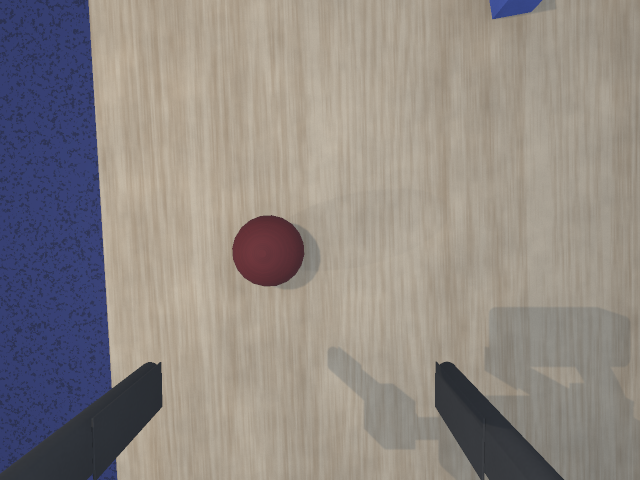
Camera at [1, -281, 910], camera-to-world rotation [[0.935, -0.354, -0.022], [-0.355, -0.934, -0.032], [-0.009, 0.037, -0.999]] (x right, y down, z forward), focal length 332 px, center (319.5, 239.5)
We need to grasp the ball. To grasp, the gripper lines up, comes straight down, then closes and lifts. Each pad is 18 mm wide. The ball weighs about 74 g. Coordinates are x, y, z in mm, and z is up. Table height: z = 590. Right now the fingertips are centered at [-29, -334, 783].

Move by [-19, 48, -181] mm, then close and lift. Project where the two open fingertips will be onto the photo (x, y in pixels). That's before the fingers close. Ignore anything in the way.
[218, 251] and [332, 251]

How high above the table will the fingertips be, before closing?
13 mm

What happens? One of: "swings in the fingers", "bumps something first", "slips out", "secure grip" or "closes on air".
secure grip

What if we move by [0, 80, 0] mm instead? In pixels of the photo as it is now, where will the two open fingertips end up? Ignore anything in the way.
[84, 190] and [362, 189]
